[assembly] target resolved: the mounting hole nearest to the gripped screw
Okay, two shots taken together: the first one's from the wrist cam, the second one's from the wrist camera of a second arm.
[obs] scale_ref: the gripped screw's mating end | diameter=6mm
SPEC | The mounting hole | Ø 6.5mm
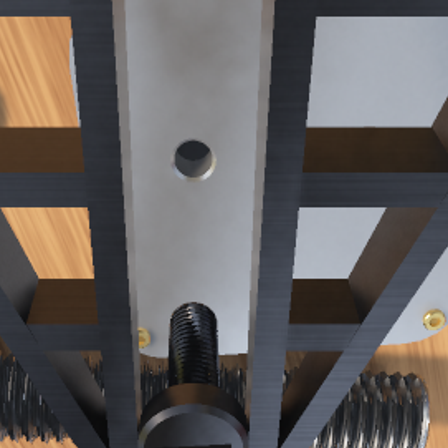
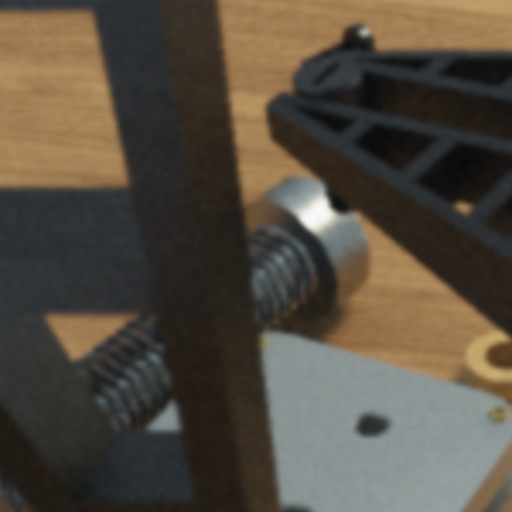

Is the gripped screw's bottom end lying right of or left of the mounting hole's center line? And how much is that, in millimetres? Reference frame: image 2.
0.0 mm
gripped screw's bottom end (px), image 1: [193, 321]
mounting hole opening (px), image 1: [193, 160]
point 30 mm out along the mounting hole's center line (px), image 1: [194, 245]
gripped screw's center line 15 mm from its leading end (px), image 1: [193, 396]
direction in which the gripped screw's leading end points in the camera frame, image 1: [0.00, -0.61, 0.79]
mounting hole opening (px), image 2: [371, 424]
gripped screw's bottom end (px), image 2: [343, 206]
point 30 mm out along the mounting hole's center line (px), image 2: [355, 299]
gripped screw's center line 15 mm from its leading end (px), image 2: [333, 126]
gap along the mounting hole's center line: 49.3 mm
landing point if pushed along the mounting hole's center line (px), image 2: [371, 423]
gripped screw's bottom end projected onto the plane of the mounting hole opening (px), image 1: [192, 161]

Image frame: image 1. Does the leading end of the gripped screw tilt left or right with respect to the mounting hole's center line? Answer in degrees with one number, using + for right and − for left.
0
